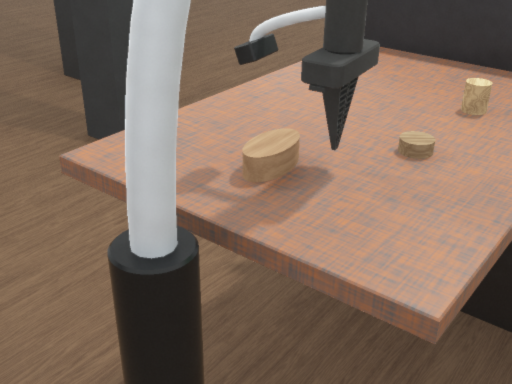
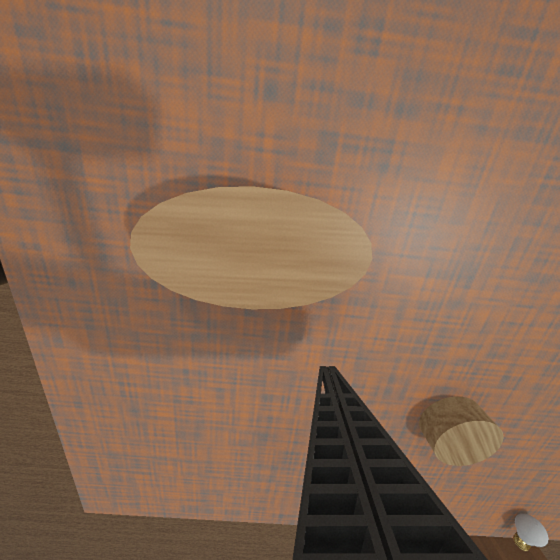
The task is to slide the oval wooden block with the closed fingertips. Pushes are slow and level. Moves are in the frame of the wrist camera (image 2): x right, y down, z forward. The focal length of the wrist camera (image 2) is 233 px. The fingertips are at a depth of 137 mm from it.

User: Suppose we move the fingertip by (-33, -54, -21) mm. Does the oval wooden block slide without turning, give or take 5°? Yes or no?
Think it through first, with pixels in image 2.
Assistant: The push goes from (327, 369) to (268, 278).
In image 2, it goes mostly up.
The center of mass is at (256, 245). Projected to the push's height, it's at (254, 249).
The push's line passes through the center of mass.
Pushing up, through the center of mass, slides it with almost no turn.
Answer: Yes
